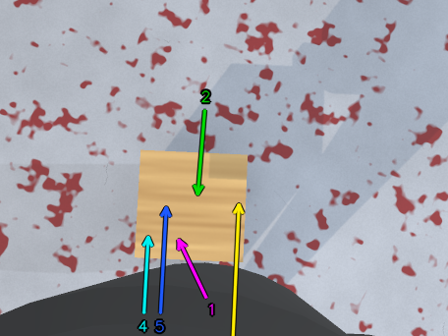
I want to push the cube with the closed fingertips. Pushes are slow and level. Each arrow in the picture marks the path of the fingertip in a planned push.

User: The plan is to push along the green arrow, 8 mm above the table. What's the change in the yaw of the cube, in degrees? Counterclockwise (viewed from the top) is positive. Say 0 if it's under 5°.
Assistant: 0
